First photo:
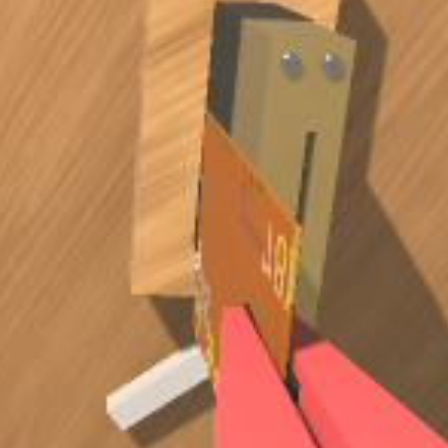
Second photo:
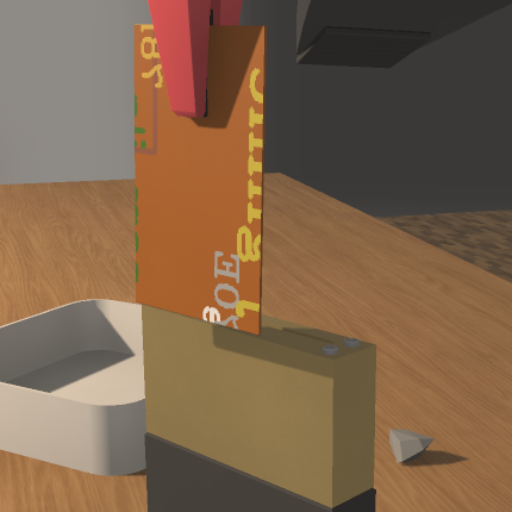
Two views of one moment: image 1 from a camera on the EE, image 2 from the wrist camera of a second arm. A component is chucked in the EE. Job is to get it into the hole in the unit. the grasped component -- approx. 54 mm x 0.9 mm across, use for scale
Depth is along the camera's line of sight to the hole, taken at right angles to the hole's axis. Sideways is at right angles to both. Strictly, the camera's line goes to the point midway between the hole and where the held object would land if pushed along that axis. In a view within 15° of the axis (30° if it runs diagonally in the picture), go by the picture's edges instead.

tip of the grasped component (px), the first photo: x=200, y=223
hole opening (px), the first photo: x=297, y=241
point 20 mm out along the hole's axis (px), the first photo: x=314, y=269
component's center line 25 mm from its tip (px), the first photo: x=217, y=259
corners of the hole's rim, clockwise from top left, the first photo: x=307, y=132, x=316, y=133, x=288, y=340, x=279, y=339
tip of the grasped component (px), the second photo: x=195, y=317
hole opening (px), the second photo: x=268, y=325
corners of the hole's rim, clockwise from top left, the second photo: x=208, y=309, x=213, y=308, x=335, y=342, x=330, y=343
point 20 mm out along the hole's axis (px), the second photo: x=268, y=264
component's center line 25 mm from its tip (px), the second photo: x=195, y=236
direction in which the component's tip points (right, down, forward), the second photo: [-0.03, 0.98, 0.21]
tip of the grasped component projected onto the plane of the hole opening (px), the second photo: x=195, y=339
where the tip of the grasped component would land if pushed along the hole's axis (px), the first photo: x=198, y=215
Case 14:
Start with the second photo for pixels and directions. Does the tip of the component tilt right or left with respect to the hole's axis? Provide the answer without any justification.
left
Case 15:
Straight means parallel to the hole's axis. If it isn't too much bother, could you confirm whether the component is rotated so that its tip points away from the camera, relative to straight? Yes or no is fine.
No
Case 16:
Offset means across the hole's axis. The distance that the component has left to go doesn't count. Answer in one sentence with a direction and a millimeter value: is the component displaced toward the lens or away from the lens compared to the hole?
It is displaced 13.2 mm toward the lens.
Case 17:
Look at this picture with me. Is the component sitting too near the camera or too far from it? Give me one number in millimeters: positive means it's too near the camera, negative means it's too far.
+13.2 mm
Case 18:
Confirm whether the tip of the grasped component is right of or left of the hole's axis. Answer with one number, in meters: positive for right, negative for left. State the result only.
-0.0227
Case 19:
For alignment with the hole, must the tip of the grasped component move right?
yes
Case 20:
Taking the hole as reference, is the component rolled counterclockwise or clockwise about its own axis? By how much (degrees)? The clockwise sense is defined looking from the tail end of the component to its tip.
2° counterclockwise
